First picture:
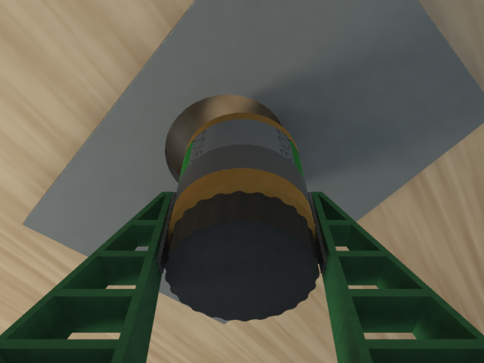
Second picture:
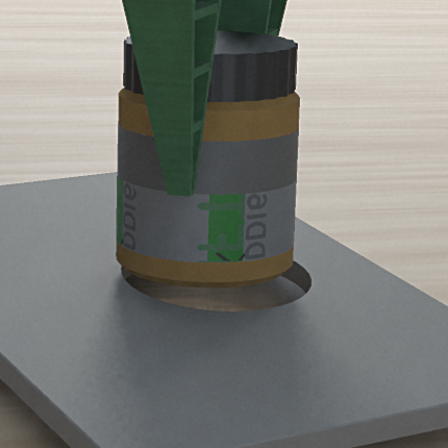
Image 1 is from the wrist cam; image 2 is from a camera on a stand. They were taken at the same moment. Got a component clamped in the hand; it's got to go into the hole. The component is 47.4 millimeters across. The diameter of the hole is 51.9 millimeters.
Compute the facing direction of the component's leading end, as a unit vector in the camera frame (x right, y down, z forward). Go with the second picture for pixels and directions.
[-0.02, 0.97, 0.26]
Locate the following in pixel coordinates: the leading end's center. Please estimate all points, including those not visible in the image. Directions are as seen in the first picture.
[241, 161]
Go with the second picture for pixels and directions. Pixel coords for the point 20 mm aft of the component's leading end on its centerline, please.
[206, 192]
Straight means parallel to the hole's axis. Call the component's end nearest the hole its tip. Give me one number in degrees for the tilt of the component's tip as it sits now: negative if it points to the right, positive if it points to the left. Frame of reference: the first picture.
-5°
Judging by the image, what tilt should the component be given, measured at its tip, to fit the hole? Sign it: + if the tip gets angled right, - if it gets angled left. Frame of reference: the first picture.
-5°
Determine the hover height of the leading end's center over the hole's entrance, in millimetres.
4
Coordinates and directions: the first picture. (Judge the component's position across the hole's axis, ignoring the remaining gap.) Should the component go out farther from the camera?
No
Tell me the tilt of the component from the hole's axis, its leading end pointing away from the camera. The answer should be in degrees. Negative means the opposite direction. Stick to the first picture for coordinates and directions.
-3
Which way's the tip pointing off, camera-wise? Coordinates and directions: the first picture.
Toward the camera.
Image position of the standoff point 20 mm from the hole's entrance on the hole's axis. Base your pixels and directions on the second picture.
[221, 204]
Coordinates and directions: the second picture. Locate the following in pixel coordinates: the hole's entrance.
[216, 274]
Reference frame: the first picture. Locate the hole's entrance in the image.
[226, 153]
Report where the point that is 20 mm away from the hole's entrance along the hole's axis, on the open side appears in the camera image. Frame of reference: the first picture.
[229, 178]
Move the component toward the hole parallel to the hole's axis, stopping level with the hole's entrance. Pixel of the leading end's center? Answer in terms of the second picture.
[202, 280]
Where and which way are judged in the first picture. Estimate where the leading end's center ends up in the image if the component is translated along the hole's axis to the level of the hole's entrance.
[241, 156]
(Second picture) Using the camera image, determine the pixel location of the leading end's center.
[204, 265]
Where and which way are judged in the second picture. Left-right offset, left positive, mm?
3 mm
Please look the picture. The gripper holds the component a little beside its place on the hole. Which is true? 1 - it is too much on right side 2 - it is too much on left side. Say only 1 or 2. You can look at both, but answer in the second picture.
2
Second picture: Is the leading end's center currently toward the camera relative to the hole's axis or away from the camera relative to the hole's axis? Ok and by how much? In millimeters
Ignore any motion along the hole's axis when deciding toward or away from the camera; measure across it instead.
5 mm toward
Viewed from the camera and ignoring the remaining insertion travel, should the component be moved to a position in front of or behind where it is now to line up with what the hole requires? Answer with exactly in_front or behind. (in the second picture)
behind
